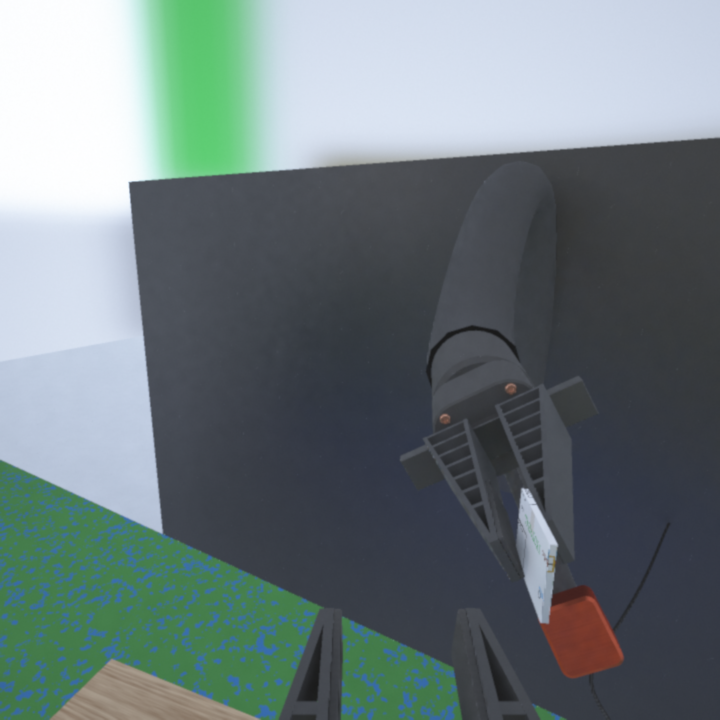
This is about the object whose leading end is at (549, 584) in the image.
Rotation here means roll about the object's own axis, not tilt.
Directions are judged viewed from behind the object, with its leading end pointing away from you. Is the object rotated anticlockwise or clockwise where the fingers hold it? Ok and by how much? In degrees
31 degrees anticlockwise
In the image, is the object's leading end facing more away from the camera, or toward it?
Toward
